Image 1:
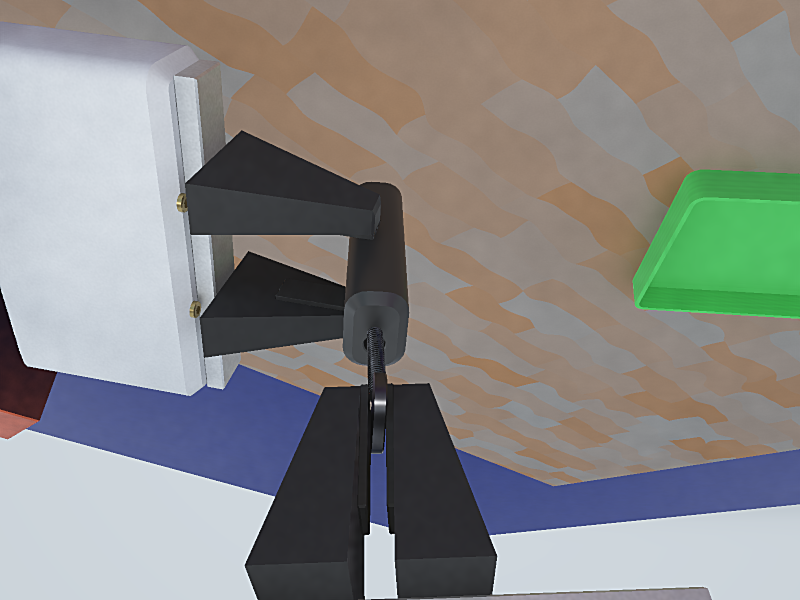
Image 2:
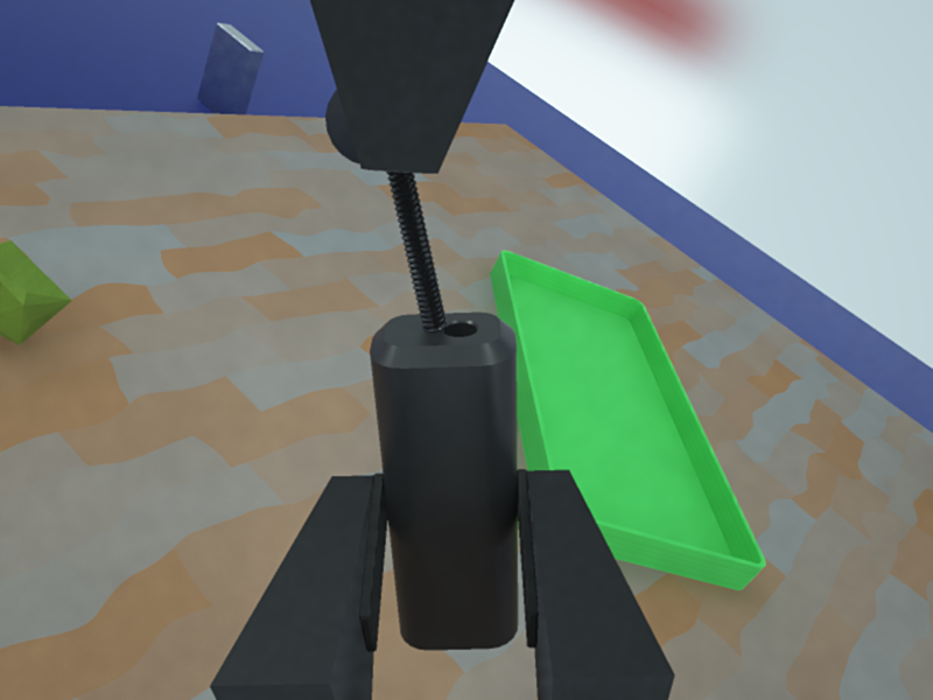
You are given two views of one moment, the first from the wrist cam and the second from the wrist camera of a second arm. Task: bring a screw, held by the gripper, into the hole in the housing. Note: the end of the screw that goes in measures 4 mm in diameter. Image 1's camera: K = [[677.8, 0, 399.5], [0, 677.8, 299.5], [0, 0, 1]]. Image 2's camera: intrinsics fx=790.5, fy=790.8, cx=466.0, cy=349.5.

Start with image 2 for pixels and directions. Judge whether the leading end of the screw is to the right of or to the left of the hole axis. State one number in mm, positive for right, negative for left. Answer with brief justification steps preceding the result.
Tip at [435, 327], hole at [460, 328]
Gap along the axis ≈ 0.4 mm
Pushed straight in, it lands at [435, 329]
Its miss has a component of 24.9 px left
Scale that way ≈ 6.43 px/mm
Offset = 24.9 / 6.43 = 3.9 mm
=> -3.9
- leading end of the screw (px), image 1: [374, 333]
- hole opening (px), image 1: [374, 345]
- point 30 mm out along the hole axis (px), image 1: [373, 435]
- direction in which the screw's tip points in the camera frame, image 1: [-0.05, -0.44, 0.90]
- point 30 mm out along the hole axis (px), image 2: [451, 134]
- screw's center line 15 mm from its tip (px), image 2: [414, 236]
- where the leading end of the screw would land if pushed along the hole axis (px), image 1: [374, 332]
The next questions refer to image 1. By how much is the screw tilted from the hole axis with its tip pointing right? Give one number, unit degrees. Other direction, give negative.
-1
